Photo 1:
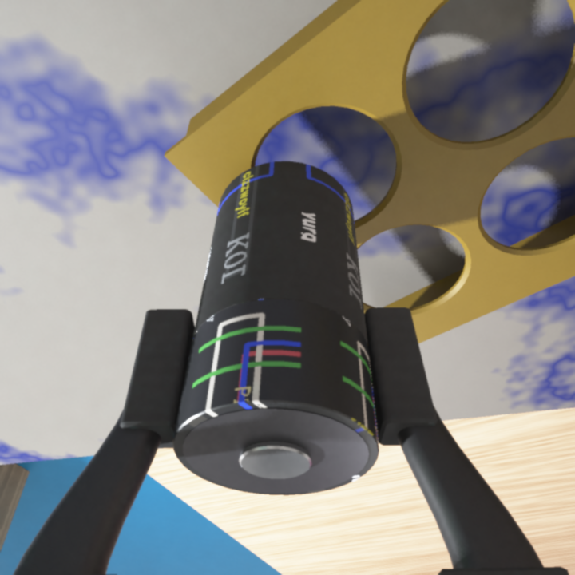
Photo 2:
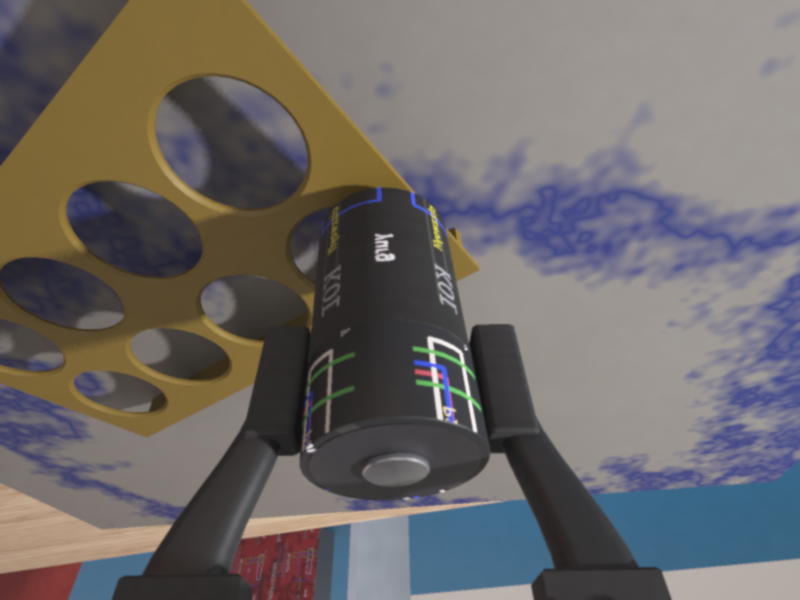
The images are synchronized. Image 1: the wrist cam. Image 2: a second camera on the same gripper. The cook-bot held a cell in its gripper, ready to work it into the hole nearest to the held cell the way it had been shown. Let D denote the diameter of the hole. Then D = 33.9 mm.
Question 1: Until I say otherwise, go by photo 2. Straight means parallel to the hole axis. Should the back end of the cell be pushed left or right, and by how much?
Left, 2.2°
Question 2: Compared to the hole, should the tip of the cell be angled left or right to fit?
Right.
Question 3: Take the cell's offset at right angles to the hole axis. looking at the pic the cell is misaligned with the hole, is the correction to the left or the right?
to the left
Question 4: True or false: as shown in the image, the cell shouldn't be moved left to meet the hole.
False
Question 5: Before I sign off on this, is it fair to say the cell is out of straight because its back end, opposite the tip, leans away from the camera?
No
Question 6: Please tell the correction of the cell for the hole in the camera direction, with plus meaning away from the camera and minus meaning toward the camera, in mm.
+10 mm
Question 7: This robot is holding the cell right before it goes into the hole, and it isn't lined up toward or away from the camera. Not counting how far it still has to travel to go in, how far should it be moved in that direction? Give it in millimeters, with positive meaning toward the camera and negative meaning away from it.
-10 mm
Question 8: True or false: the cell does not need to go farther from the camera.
False
